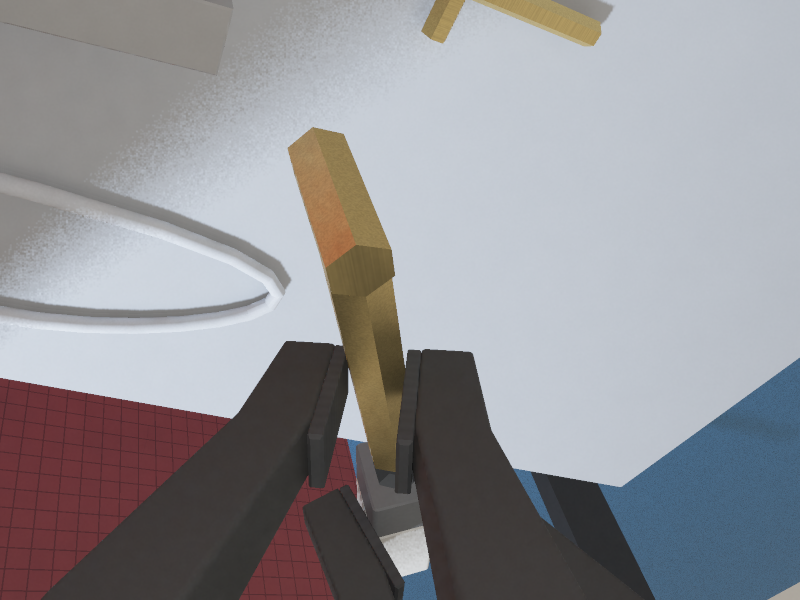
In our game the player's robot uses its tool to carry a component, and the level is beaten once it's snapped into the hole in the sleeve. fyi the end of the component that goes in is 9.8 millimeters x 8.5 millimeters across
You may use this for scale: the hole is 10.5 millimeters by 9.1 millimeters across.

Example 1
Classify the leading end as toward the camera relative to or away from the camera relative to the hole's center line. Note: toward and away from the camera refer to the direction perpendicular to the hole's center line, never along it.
toward
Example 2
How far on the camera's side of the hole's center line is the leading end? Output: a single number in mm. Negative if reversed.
1
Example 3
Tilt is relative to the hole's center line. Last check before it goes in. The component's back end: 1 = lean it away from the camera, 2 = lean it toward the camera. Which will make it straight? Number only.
1
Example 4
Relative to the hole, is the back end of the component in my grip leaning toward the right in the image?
No
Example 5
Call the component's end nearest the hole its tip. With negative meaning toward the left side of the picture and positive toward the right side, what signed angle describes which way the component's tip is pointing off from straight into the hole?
+7°
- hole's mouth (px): (397, 468)
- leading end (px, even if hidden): (393, 452)
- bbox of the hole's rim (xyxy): [373, 447, 421, 490]
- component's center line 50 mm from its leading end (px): (359, 284)
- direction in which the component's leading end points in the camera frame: [0.08, 0.64, 0.76]
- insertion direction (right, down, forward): [-0.05, 0.68, 0.74]
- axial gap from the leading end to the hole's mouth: 9 mm
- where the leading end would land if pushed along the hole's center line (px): (392, 474)
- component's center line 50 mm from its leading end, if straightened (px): (403, 272)
